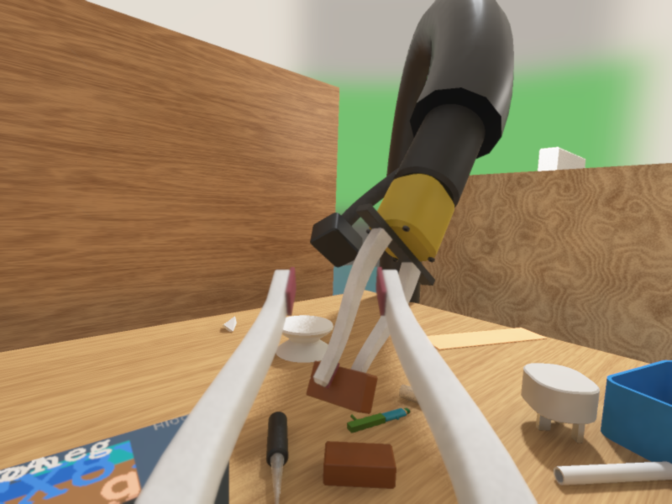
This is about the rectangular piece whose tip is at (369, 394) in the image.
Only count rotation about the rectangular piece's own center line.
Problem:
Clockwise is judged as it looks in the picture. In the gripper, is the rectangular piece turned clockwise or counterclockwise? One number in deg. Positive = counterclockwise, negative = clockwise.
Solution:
14
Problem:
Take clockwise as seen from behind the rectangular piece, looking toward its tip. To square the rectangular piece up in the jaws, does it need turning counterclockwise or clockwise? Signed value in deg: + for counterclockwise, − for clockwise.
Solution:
14
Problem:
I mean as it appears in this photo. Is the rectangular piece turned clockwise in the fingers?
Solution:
no
